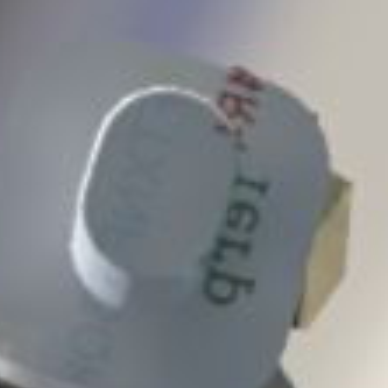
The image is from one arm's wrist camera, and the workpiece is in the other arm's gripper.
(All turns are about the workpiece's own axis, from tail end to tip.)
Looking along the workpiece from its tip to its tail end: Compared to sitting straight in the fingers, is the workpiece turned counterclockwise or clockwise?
counterclockwise
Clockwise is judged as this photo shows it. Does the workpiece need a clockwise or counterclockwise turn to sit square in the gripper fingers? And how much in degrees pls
20° clockwise
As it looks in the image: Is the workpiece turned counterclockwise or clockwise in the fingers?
counterclockwise
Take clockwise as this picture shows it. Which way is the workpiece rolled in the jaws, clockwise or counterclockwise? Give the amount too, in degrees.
20° counterclockwise
